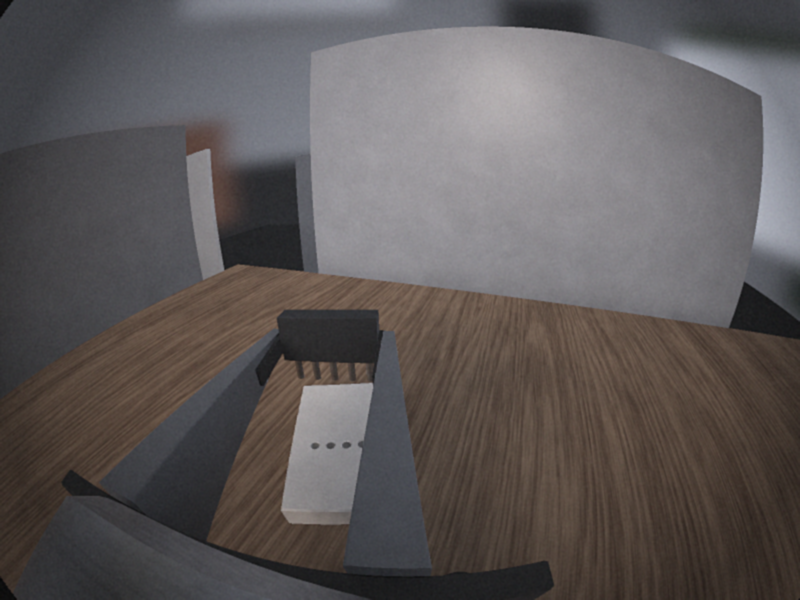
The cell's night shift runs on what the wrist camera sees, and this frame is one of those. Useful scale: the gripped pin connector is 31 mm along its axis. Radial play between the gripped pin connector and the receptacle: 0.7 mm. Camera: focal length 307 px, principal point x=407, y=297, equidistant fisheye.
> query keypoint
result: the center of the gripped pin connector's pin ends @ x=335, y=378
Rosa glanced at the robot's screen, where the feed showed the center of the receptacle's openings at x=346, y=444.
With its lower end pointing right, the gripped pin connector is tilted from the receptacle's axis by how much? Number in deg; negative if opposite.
-1

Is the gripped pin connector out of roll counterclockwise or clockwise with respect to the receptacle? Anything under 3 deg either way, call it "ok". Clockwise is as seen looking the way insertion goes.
Clockwise

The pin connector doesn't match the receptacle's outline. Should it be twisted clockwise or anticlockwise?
anticlockwise

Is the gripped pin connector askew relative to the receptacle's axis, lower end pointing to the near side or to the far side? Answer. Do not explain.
Near side

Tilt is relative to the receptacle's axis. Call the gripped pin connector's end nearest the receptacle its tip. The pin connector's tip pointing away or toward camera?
toward

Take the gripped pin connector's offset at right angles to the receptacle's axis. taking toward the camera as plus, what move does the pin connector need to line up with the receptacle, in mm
+7.6 mm

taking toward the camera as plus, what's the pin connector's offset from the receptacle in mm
-7.6 mm
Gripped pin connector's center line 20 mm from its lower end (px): x=329, y=338
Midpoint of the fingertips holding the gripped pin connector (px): x=332, y=336
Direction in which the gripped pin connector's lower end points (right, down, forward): [0.00, 0.94, 0.34]
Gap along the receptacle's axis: 37.0 mm
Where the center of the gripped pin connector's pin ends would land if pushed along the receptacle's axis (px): x=345, y=433
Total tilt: 4 deg
